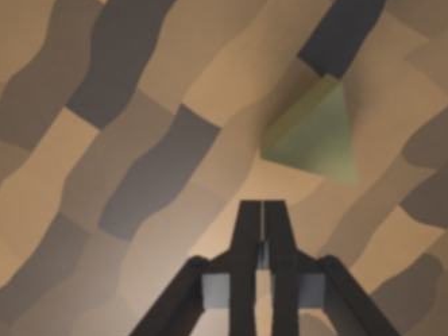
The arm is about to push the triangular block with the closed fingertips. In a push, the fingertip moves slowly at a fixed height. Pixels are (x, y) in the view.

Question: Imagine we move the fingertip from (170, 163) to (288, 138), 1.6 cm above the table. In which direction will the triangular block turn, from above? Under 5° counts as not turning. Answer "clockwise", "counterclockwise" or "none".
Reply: none
